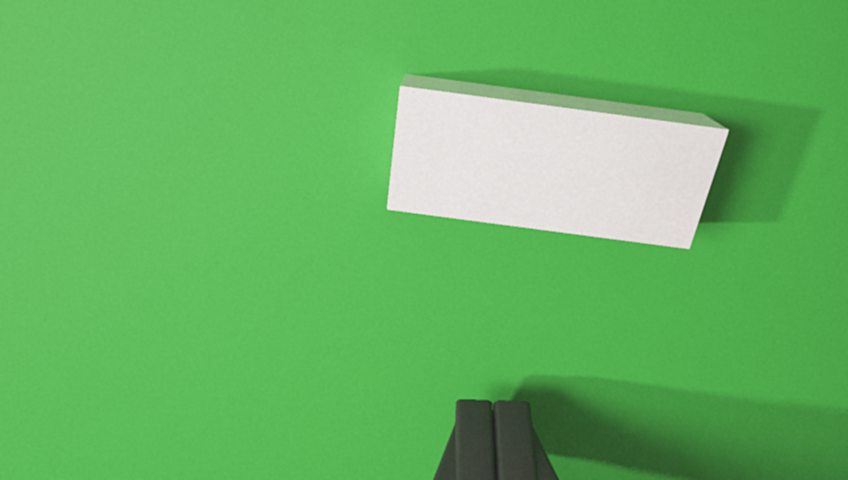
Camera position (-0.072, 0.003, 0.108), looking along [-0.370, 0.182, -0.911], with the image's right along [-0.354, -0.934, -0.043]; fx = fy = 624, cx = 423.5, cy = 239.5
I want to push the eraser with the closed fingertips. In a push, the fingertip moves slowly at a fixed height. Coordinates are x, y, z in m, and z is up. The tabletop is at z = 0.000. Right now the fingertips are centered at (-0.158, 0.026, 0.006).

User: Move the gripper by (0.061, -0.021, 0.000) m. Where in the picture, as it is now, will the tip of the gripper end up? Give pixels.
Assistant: (493, 116)

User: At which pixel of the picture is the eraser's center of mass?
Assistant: (546, 160)

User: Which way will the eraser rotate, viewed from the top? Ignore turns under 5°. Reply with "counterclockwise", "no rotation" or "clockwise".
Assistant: clockwise
